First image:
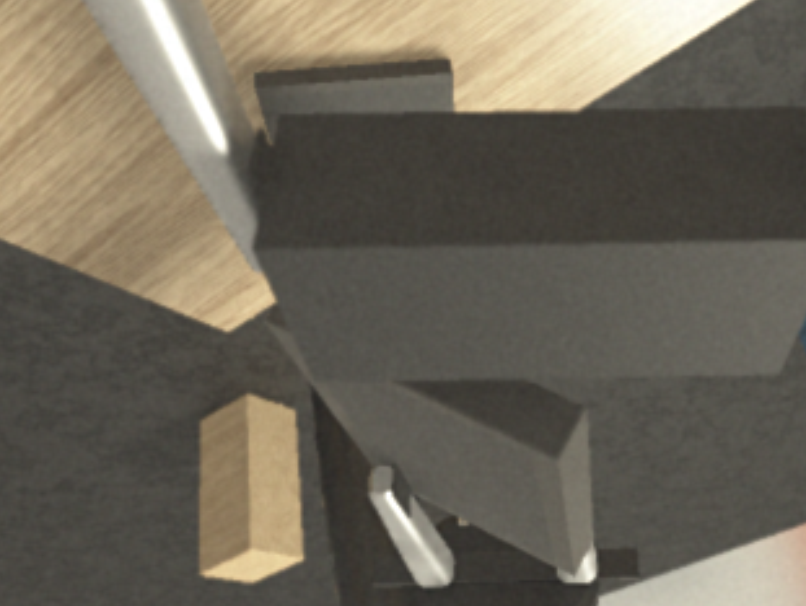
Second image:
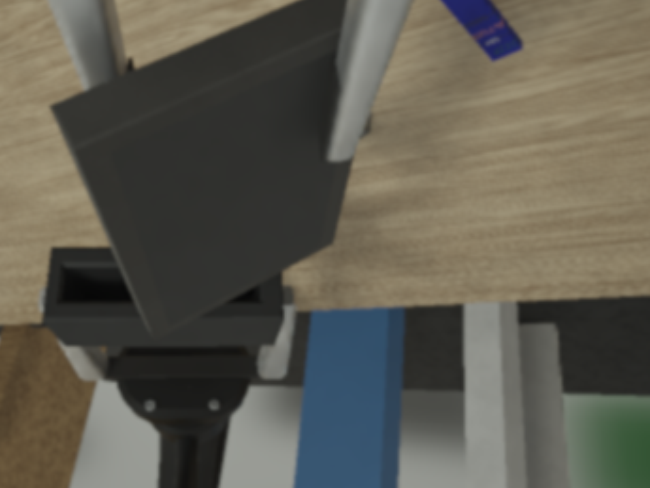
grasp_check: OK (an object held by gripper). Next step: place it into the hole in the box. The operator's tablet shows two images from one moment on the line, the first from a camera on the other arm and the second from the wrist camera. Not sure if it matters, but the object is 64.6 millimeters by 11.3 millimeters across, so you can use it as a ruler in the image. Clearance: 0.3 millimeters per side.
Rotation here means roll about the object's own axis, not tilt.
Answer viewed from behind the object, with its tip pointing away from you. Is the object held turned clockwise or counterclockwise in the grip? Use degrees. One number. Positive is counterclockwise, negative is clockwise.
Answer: 29
